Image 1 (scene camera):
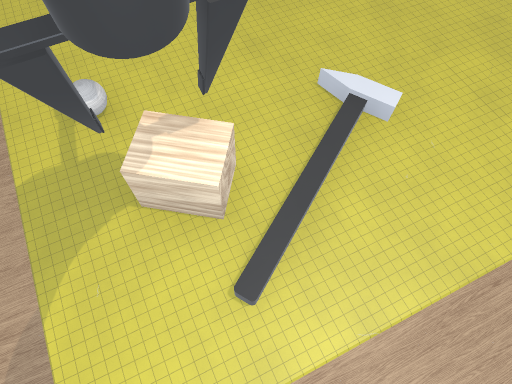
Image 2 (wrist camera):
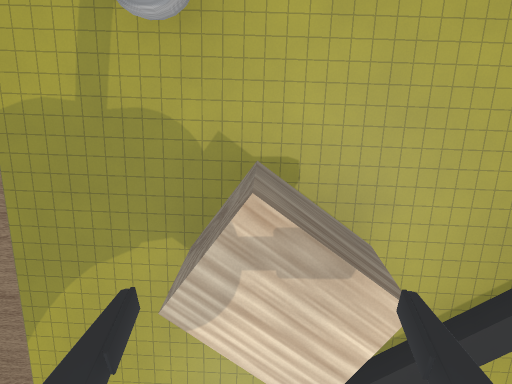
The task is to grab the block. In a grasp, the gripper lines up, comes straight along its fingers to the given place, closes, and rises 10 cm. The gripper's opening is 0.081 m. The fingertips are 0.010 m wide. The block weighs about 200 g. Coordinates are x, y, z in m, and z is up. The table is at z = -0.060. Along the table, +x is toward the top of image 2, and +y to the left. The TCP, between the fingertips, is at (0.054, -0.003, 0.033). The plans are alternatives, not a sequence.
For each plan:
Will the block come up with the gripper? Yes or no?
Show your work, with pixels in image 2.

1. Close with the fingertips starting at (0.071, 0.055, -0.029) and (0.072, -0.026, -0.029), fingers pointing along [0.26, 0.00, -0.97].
Open fingertips: (143, 191) and (318, 191)
Their height above the table: 0.031 m
Way in: a finger hits the block at (330, 250).
Answer: No

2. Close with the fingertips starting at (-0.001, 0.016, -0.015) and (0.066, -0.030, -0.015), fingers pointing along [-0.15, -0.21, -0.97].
Open fingertips: (227, 345) and (331, 212)
Their height above the table: 0.045 m
Way in: clear.
The fingers overlap it by 0.022 m from their tips.
Width at the pads: 0.063 m
Once gripped, the pads press on it head-on.
Weight: about 200 g
Center of mass: (282, 274)
The pads can hold that.
Answer: Yes

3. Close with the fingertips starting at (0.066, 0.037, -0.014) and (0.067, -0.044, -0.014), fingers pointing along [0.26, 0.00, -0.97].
Open fingertips: (174, 213) and (365, 213)
Their height above the table: 0.046 m
Way in: clear.
The fingers overlap it by 0.021 m from their tips.
They meet a corner or a slope.
That's too steep for friction to hold.
Answer: No

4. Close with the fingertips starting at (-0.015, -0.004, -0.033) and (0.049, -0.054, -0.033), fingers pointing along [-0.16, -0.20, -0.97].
Open fingertips: (267, 346) and (373, 236)
Their height above the table: 0.027 m
Way in: clear.
The fingers overlap it by 0.041 m from their tips.
Width at the pads: 0.063 m
Once gripped, the pads press on it head-on.
Weight: about 200 g
Center of mass: (282, 274)
The pads can hold that.
Answer: Yes

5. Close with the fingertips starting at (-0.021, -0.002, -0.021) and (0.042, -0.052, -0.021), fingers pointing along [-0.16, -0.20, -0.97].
Open fingertips: (264, 372) and (376, 259)
Their height above the table: 0.039 m
Way in: clear.
The fingers overlap it by 0.029 m from their tips.
Width at the pads: 0.063 m
Once gripped, the pads press on it head-on.
Weight: about 200 g
Center of mass: (282, 274)
The pads can hold that.
Answer: Yes
